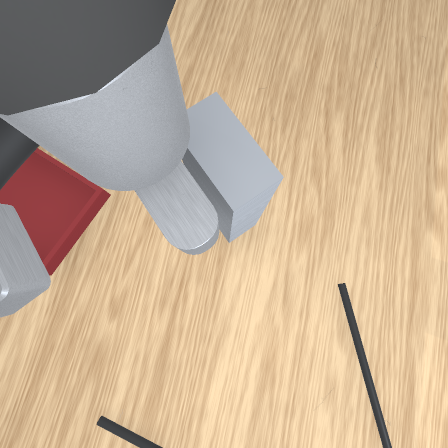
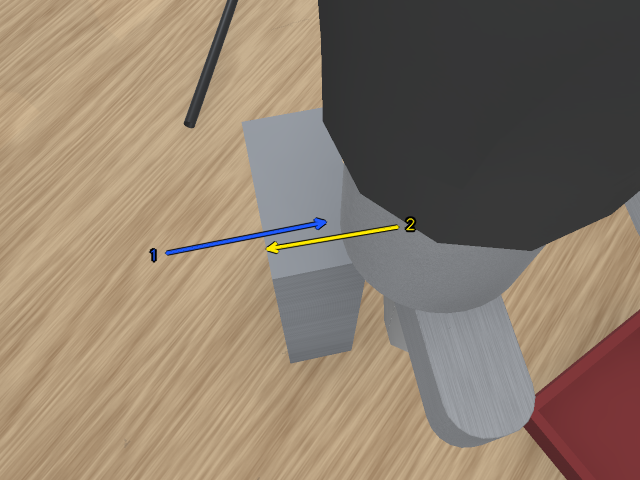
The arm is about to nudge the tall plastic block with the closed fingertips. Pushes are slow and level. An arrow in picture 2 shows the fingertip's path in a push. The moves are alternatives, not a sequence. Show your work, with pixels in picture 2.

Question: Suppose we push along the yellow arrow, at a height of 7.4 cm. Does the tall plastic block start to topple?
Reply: Center of mass: [306, 256]
Path: [397, 227] to [268, 248]
The push is 7.4 cm up, and the edge of the base is 1.5 cm past the center of mass.
Tipping takes table friction over about 0.2, and most tables have more.
Answer: Yes.

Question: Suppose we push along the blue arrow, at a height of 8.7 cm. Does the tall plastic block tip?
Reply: Center of mass: [306, 256]
Path: [167, 253] to [324, 222]
The push is 8.7 cm up, and the edge of the base is 1.5 cm past the center of mass.
Tipping takes table friction over about 0.2, and most tables have more.
Answer: Yes
